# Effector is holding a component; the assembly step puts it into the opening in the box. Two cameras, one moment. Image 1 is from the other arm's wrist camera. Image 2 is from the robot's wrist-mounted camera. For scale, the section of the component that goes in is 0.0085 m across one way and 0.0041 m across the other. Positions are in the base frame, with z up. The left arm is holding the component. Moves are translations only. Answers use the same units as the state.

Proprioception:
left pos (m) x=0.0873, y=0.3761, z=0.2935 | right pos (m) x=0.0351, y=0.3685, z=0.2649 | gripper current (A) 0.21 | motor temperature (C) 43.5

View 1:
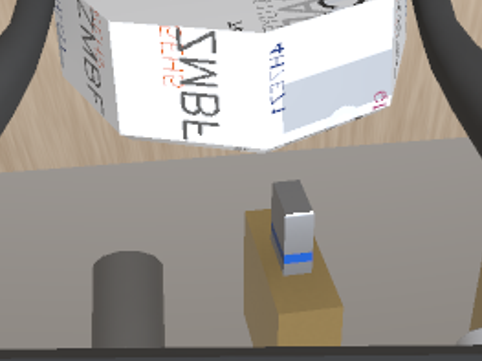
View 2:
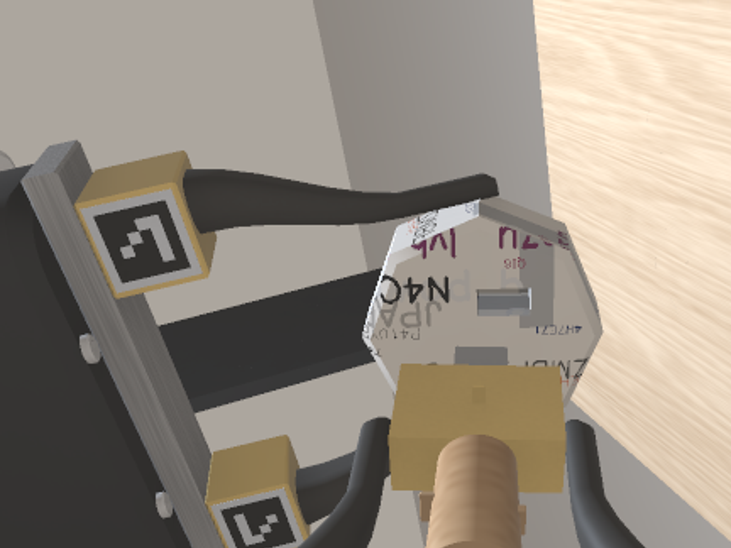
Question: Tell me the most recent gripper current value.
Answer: 0.21 A
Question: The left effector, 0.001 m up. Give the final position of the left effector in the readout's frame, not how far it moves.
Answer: x=0.0873, y=0.3761, z=0.2945
